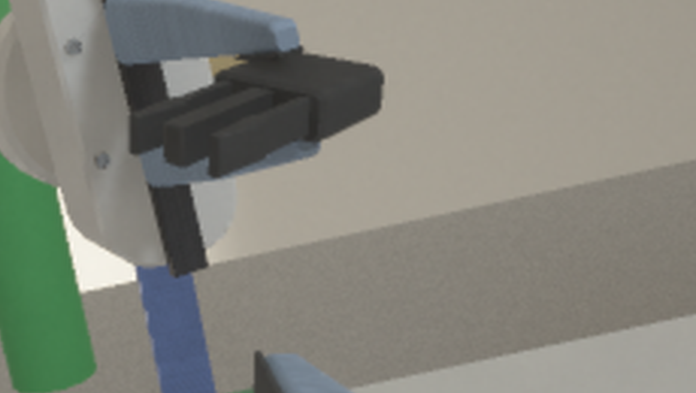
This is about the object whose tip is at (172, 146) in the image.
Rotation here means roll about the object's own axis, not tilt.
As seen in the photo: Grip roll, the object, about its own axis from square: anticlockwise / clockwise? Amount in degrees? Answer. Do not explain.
clockwise, 17°

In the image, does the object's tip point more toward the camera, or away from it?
toward

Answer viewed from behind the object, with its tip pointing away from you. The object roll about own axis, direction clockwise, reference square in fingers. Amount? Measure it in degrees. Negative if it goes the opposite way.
-17

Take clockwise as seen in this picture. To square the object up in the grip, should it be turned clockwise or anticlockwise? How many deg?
anticlockwise, 17°
